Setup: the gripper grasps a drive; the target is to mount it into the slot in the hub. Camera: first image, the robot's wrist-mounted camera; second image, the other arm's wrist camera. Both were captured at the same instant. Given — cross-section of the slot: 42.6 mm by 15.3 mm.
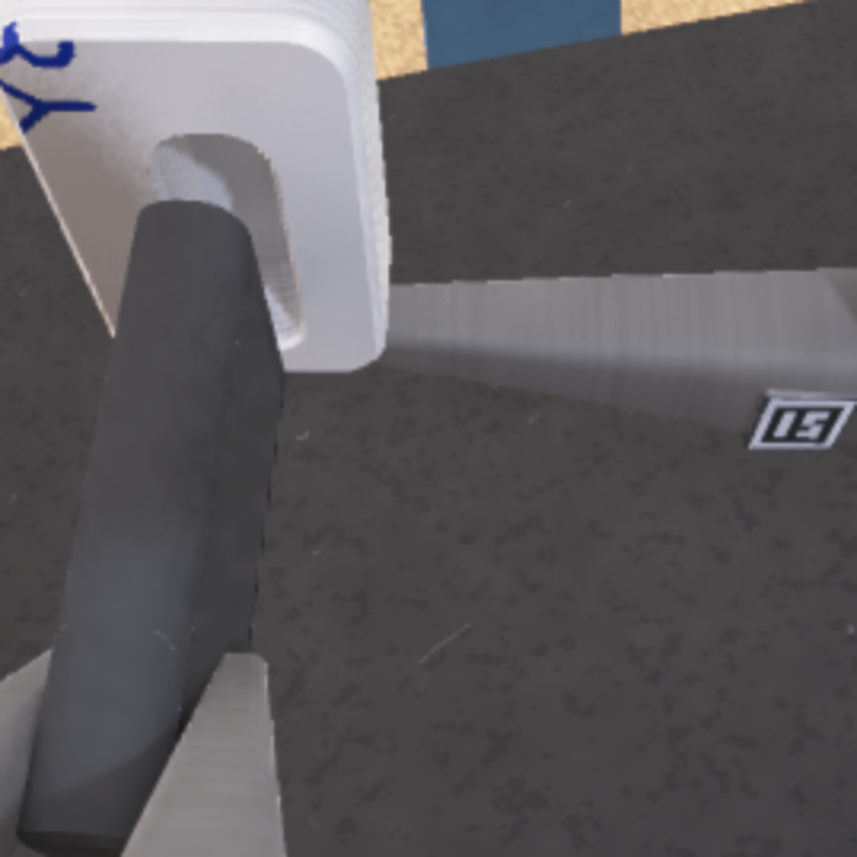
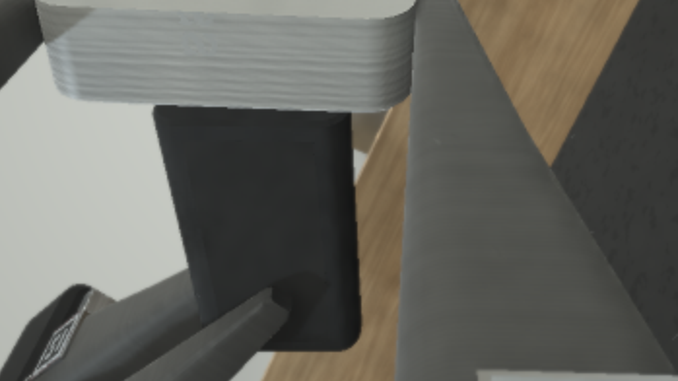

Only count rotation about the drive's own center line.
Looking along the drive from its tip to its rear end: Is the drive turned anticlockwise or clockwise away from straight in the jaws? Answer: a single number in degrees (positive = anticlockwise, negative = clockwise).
-1.7

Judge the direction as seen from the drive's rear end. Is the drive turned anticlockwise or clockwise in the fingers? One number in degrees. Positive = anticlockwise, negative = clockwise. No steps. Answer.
1.7
